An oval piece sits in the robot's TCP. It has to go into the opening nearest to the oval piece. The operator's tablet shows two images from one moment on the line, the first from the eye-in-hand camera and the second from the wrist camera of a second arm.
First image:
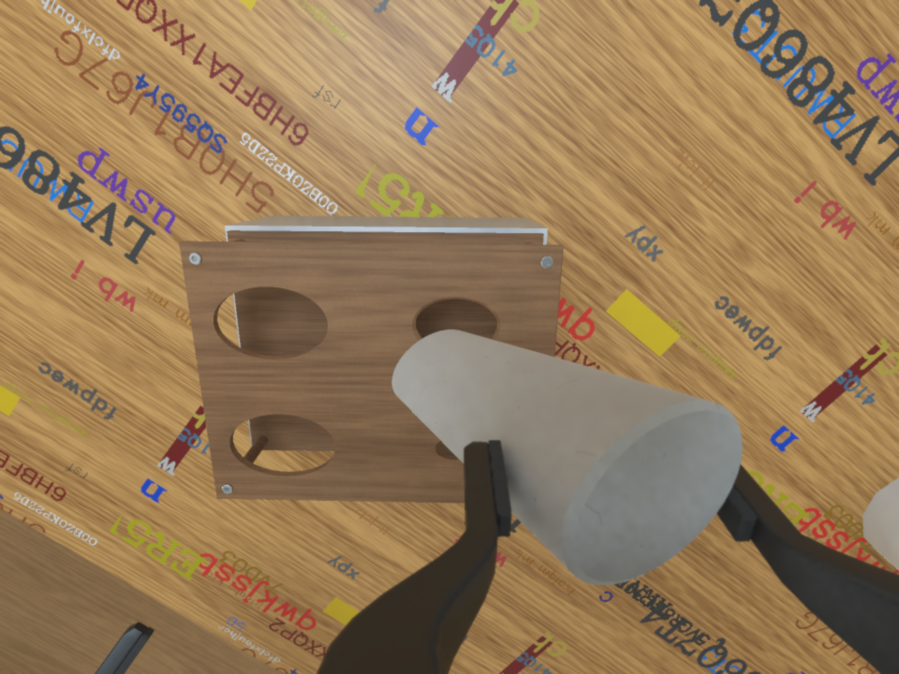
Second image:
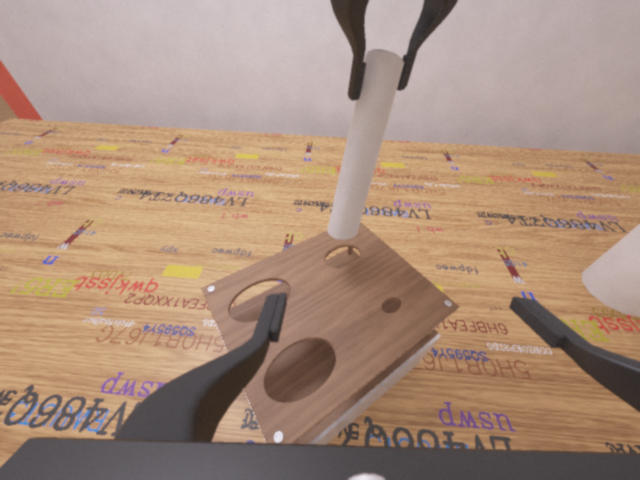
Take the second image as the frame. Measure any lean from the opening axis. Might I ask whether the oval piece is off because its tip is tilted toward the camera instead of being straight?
Yes
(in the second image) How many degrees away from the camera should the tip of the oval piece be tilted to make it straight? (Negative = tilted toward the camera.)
21.0°
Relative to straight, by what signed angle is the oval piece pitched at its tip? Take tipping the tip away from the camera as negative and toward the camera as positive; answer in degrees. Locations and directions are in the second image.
+21.0°
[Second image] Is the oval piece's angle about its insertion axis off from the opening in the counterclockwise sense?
Yes.
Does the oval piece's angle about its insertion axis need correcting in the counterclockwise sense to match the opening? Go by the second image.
No.
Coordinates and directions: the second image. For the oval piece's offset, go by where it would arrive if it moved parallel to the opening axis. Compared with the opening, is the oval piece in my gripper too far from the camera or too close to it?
It's too close to the camera.
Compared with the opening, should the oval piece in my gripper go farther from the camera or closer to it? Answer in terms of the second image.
It should go farther from the camera.
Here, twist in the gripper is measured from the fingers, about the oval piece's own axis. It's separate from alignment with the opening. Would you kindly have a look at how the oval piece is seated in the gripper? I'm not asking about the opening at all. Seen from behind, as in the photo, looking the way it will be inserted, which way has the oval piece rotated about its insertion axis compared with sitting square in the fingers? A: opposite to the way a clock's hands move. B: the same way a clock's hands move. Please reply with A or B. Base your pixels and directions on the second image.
A
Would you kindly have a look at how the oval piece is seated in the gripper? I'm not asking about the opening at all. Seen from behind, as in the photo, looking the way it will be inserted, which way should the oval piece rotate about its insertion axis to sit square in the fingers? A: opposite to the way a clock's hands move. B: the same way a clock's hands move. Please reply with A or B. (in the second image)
B
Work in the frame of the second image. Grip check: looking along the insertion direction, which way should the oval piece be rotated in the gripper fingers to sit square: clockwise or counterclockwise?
Clockwise
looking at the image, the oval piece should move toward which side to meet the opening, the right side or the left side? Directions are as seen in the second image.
the right side
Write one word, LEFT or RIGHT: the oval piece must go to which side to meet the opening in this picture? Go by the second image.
RIGHT
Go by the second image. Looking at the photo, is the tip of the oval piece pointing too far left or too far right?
It's pointing too far left.
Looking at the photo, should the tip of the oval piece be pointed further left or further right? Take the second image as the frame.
It should be pointed further right.
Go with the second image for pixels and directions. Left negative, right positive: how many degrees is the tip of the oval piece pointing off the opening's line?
-6.0°
